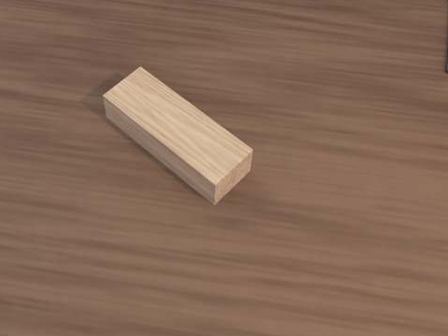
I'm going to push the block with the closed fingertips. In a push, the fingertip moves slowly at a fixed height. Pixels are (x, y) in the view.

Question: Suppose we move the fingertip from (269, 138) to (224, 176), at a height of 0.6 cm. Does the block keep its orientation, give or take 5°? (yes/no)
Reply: no
